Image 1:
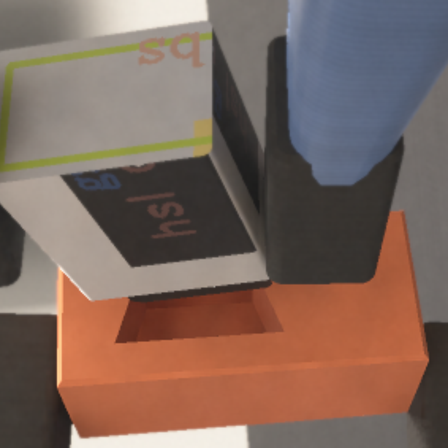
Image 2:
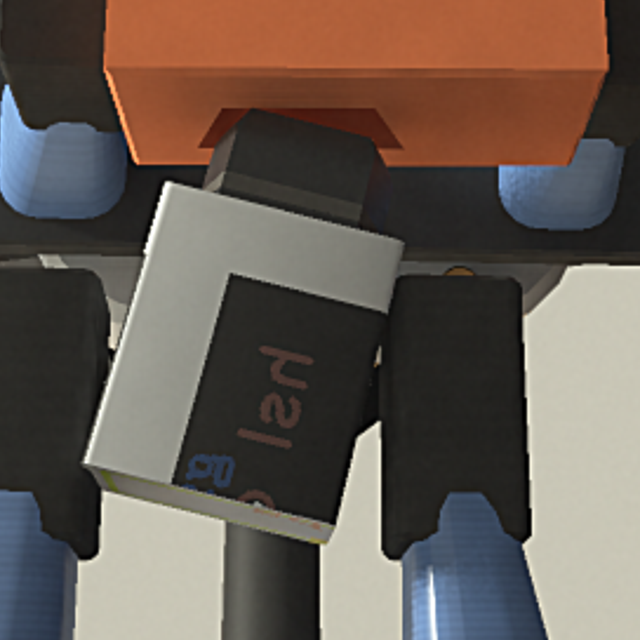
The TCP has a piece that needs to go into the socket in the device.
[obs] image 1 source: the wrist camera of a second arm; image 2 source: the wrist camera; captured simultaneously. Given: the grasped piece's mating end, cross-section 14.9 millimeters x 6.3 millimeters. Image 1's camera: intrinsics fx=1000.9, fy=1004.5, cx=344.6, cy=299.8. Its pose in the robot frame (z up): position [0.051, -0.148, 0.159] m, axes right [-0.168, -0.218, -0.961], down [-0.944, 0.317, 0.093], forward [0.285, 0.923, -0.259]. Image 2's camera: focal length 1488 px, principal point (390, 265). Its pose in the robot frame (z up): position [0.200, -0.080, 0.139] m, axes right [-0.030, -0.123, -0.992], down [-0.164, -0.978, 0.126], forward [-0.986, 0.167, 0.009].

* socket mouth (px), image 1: (198, 302)
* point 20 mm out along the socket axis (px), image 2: (298, 367)
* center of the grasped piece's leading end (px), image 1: (205, 271)
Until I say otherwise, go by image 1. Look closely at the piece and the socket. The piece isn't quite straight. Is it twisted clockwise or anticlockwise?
clockwise
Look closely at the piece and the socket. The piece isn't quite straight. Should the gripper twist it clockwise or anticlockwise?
anticlockwise
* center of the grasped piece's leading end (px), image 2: (310, 136)
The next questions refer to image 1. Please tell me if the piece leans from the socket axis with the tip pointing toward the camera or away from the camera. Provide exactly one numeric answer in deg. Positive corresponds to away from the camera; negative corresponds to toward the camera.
+0.6
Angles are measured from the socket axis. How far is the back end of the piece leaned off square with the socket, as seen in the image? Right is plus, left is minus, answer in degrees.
-13.8°
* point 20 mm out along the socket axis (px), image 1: (188, 198)
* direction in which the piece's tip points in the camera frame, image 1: [0.15, 0.41, 0.90]
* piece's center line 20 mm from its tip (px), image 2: (245, 375)
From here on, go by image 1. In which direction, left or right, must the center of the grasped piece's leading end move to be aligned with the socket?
left
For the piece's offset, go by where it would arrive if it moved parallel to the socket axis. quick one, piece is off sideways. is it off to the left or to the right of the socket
to the right
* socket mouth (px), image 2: (299, 129)
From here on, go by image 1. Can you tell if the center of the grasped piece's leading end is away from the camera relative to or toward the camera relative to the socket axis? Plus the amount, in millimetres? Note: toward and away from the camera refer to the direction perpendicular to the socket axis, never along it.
2.7 mm away
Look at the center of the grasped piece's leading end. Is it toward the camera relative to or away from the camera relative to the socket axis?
away
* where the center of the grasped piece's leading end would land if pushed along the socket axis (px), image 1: (205, 279)
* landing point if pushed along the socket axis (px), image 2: (310, 115)
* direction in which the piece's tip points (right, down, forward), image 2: [0.23, -0.92, 0.31]
